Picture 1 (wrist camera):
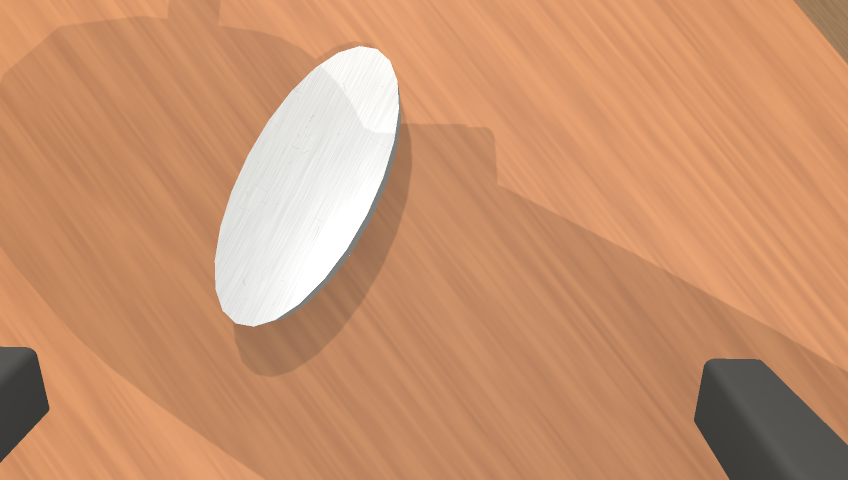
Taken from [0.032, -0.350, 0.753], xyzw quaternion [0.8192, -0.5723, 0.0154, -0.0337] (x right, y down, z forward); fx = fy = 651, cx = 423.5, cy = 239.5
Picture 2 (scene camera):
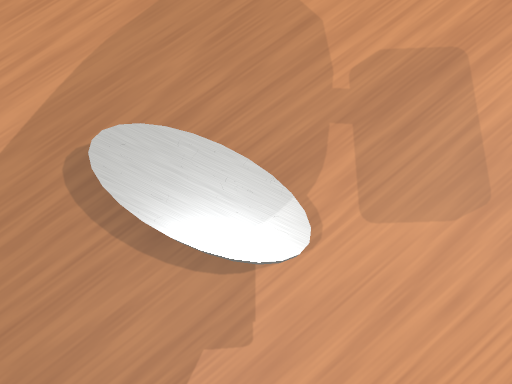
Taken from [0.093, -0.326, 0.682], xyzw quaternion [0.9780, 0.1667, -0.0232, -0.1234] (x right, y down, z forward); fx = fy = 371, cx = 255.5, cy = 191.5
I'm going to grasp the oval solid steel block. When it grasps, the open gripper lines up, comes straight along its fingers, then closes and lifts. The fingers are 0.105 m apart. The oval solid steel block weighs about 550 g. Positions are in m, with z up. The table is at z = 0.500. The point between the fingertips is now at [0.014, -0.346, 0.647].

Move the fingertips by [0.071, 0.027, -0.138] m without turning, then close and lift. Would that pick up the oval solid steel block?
No.
